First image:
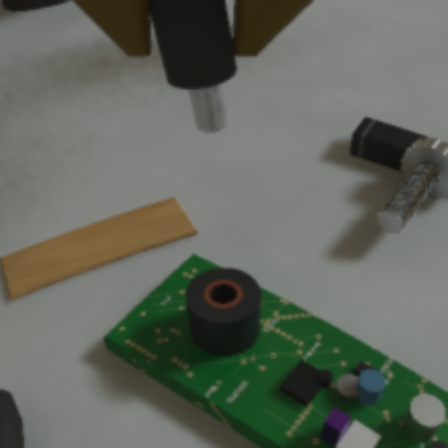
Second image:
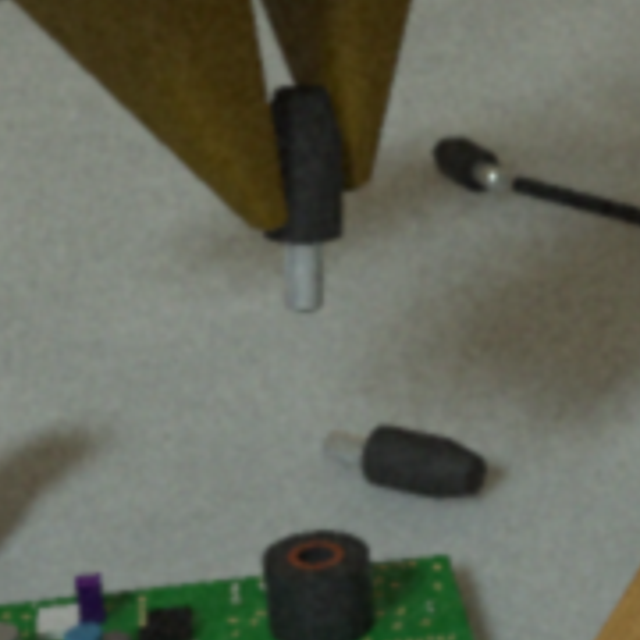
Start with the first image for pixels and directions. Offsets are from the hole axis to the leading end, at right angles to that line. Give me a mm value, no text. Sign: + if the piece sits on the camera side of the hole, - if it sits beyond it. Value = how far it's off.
-2

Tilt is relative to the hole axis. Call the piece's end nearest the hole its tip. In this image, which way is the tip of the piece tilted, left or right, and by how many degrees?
Right, 6 degrees
